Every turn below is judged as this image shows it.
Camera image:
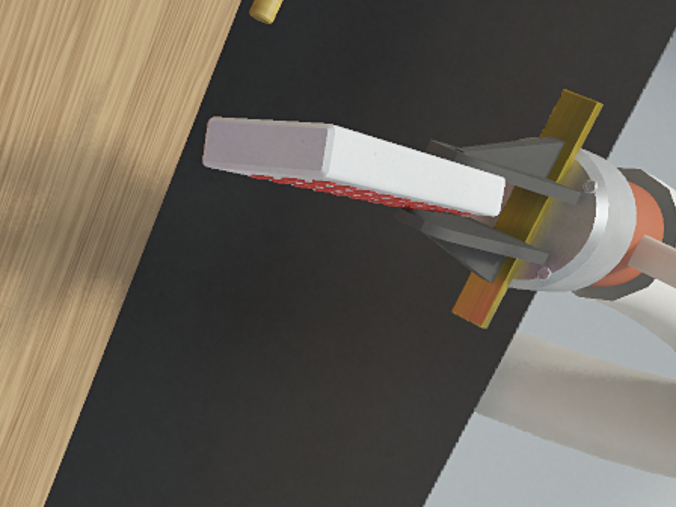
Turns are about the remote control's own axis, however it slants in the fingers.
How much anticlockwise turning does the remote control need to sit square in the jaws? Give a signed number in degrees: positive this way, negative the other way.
-17.5
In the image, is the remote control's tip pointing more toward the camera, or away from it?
Toward
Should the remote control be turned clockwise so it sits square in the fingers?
Yes
